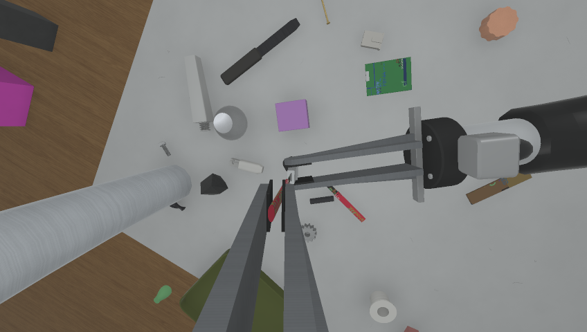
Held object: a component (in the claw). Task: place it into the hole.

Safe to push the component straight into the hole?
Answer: Yes. It's lined up and straight, so slide it straight in.
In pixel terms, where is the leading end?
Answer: (289, 179)
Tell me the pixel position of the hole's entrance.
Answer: (290, 177)
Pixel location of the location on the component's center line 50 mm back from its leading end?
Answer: (279, 198)
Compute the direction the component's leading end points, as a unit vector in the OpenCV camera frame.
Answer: [0.10, -0.17, 0.98]
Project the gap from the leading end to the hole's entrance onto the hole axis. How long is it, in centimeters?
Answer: Can't tell exactly from nearly end-on: about 0.5 to 2.5 cm. A side view would help.
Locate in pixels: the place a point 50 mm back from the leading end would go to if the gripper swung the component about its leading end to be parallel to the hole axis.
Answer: (280, 198)
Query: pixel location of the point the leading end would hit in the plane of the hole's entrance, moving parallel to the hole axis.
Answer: (290, 176)
